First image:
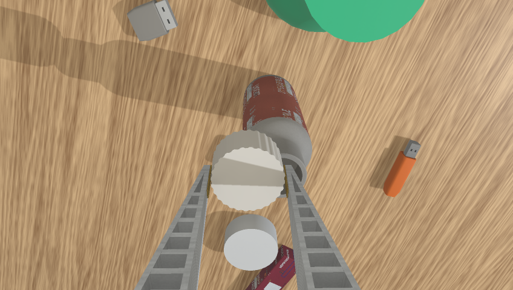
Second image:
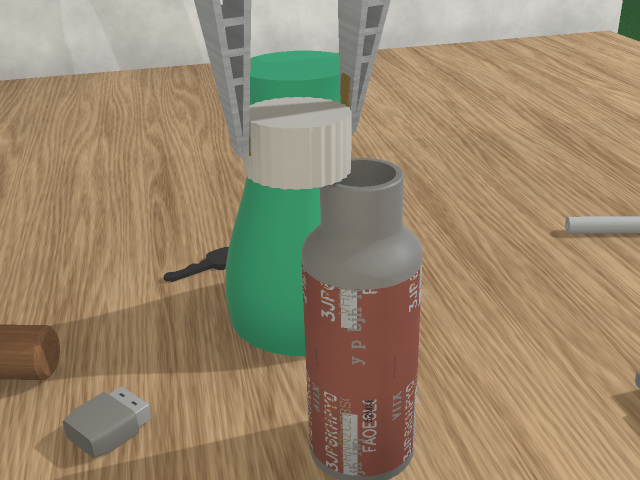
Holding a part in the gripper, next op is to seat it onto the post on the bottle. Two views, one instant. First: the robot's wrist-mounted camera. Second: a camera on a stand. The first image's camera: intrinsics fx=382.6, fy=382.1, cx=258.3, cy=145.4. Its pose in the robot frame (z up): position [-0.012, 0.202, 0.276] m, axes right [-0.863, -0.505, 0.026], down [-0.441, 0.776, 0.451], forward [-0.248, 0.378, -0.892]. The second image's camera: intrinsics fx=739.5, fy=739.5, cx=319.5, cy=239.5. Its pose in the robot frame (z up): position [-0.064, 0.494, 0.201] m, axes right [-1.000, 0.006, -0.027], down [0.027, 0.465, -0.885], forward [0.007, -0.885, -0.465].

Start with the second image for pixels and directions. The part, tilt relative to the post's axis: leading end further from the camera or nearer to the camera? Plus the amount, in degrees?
Nearer, 1°
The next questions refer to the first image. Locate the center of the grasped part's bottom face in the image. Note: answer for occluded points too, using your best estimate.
(247, 160)
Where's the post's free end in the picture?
(280, 176)
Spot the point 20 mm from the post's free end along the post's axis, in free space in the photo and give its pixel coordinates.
(284, 199)
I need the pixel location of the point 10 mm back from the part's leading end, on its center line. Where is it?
(247, 171)
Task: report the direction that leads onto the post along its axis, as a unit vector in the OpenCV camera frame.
[-0.03, -0.45, 0.89]
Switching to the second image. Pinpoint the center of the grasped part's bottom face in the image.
(297, 169)
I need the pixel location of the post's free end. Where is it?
(361, 172)
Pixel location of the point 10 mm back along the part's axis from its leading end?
(297, 138)
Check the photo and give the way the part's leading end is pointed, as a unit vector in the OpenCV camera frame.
[0.01, 0.90, 0.44]
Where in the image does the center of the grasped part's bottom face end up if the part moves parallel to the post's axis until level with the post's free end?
(298, 174)
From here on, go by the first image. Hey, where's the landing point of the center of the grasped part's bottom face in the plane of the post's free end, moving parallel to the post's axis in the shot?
(247, 159)
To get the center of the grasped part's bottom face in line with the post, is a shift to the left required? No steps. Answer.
No
